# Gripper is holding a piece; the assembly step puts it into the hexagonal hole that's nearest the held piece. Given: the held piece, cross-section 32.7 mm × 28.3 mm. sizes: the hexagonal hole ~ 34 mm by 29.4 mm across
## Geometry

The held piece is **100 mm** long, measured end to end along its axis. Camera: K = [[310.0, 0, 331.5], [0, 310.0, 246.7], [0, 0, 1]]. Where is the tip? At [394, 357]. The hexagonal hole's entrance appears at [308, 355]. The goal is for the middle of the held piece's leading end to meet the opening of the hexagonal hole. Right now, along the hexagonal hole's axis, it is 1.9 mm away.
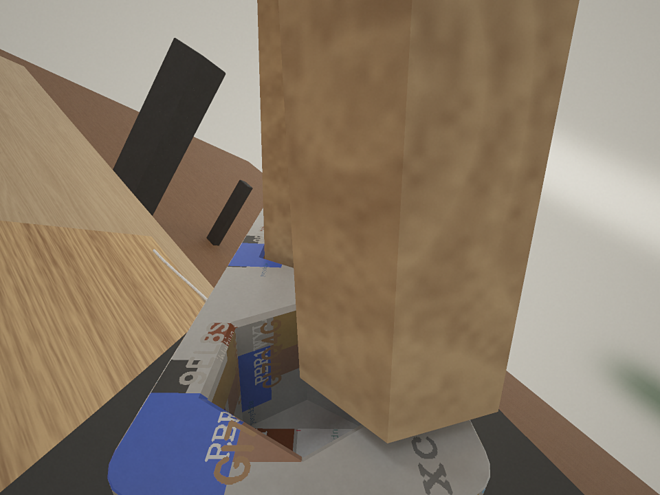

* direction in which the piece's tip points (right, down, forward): [0.01, 0.95, 0.32]
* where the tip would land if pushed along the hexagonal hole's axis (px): [393, 366]
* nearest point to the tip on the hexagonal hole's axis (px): [308, 347]

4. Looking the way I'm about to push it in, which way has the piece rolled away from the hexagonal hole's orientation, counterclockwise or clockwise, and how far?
Clockwise, 16°.

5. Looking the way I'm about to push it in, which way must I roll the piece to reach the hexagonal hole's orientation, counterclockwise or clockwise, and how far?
Counterclockwise, 16°.

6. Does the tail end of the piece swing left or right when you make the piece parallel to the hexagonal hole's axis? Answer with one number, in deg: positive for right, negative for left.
5

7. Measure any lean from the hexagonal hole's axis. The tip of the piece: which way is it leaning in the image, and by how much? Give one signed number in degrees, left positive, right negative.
-5°
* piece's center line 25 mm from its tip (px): [403, 213]

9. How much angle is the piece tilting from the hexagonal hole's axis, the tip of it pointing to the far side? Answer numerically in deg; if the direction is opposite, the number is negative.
-4

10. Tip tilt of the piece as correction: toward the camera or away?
As correction, the tip should be tilted 4° away from the camera.
